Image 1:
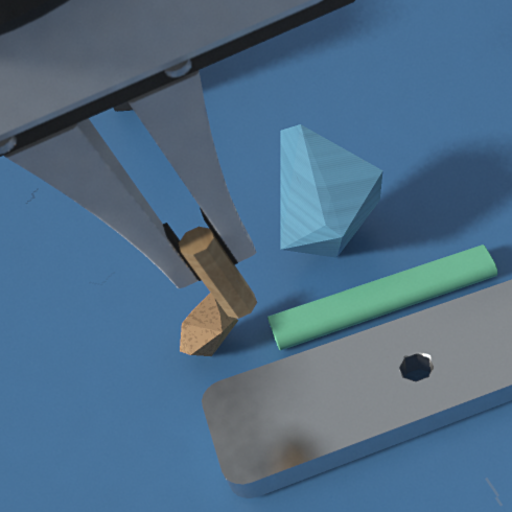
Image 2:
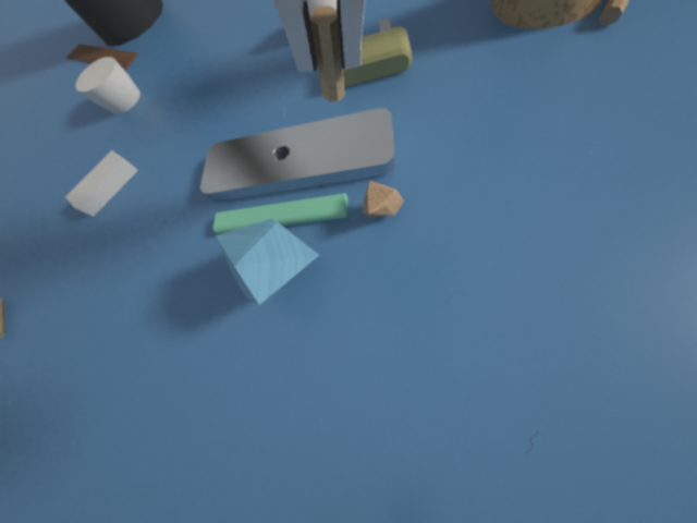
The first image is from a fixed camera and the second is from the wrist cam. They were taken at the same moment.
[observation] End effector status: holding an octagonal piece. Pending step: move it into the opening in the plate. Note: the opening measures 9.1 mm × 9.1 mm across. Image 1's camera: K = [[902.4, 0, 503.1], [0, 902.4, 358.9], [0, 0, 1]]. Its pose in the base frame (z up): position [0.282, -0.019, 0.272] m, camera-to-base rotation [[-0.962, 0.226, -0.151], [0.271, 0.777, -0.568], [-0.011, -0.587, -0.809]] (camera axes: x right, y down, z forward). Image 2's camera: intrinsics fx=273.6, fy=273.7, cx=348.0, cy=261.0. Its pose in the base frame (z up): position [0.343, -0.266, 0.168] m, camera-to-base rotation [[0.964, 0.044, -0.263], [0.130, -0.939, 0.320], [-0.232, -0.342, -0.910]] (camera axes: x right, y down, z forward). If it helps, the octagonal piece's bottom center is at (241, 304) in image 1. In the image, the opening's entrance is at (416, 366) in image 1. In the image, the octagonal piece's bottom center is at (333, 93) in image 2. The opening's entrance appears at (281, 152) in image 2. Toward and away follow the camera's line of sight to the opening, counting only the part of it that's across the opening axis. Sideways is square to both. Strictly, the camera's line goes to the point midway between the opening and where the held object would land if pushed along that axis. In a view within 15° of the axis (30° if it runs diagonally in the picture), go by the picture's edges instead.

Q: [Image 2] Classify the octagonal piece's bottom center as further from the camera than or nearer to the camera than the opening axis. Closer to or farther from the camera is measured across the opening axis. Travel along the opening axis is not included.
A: Nearer

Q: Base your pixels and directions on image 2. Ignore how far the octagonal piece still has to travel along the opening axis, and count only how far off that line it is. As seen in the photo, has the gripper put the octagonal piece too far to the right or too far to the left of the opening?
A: It has put it too far to the right.

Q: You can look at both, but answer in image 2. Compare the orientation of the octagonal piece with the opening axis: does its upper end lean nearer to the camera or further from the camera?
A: Nearer

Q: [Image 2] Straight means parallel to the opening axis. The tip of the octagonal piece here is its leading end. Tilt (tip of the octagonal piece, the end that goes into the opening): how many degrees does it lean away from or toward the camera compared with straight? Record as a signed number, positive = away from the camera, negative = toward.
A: 5°

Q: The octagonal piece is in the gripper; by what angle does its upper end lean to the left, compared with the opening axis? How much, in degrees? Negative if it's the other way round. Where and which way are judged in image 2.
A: -8

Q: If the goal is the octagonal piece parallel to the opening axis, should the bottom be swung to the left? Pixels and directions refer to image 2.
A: No
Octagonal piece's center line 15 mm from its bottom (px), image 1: (214, 267)
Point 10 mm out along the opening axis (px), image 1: (413, 345)
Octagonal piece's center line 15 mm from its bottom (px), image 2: (328, 51)
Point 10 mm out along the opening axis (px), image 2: (272, 138)
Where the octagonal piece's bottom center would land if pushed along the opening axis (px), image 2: (353, 157)
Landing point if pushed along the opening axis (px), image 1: (271, 382)
